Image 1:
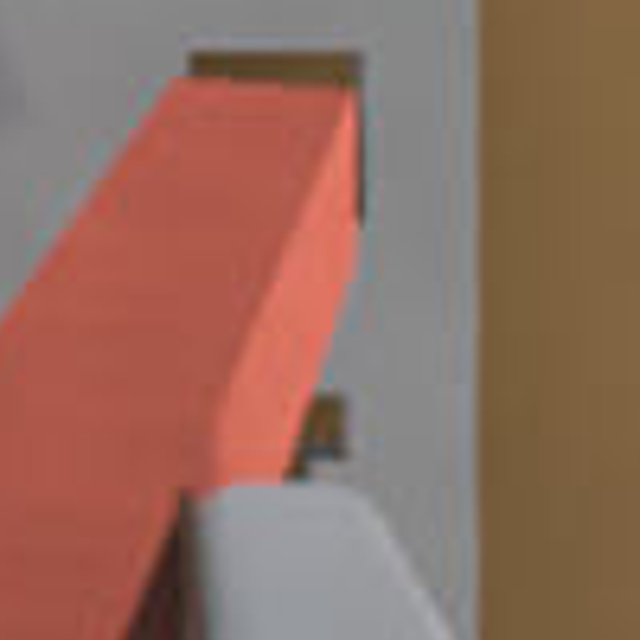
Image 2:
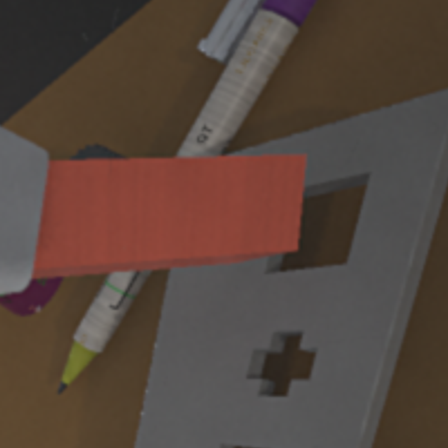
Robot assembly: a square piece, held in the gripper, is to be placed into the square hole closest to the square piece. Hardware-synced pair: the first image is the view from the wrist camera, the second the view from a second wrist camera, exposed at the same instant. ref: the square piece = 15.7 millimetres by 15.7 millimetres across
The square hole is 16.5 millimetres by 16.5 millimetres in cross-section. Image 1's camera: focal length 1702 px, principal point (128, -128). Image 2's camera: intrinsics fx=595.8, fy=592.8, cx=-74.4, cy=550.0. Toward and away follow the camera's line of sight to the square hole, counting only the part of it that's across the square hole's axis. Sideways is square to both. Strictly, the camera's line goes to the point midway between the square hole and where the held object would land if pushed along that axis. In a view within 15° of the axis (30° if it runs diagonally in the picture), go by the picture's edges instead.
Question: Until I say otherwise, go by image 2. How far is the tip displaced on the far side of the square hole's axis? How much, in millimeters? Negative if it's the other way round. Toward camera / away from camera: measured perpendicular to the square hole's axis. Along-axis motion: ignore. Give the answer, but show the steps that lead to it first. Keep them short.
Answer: Tip at (267, 213), square hole at (313, 226)
Gap along the axis ≈ 13.7 mm
Pushed straight in, it lands at (301, 231)
Its miss has a component of 6.5 px away from the camera
Scale that way ≈ 4.16 px/mm
Offset = 6.5 / 4.16 = 1.6 mm
Final answer: 1.6

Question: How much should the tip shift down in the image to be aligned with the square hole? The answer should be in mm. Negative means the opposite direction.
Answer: -1.7

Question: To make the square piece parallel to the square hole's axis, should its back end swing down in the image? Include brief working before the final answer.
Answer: Tip at (267, 213)
30 mm back along its center line: (134, 220)
If it were straight, that would be at (174, 163)
The difference has a component of 70.0 px down in the image
At about 6.9 px/mm, that's 70.0 / 6.9 = 10.1 mm
Its back end leans asin(10.1 / 30) = 20° that way, so its tip points up in the image
Final answer: No

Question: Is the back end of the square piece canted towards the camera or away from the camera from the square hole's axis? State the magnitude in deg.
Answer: 7° away
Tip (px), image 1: (264, 169)
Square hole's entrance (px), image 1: (276, 137)
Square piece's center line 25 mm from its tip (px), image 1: (197, 303)
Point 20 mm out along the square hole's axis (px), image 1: (297, 174)
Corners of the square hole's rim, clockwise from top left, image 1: (189, 50), (363, 50), (363, 224), (189, 224)
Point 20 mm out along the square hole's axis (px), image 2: (262, 197)
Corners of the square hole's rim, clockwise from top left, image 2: (283, 191), (371, 171), (346, 264), (264, 274)
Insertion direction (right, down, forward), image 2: [0.84, -0.03, 0.55]
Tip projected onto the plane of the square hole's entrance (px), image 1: (253, 143)

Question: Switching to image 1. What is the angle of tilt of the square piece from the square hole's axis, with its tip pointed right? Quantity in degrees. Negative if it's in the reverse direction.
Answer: 16

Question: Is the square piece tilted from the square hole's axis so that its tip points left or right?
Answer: Right
